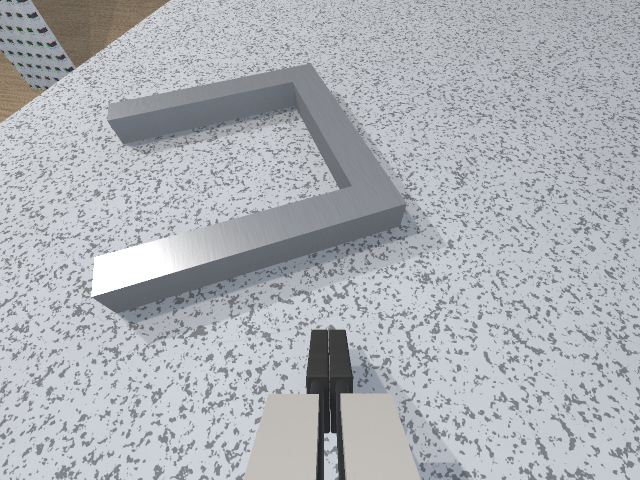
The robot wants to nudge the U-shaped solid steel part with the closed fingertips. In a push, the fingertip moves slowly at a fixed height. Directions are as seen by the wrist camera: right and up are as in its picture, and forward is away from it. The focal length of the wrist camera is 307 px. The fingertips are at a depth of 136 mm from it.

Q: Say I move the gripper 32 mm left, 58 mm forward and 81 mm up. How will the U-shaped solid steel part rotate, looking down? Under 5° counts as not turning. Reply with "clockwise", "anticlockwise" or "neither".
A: neither

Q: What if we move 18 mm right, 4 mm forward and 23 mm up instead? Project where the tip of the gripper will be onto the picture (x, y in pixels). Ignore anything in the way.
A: [369, 297]
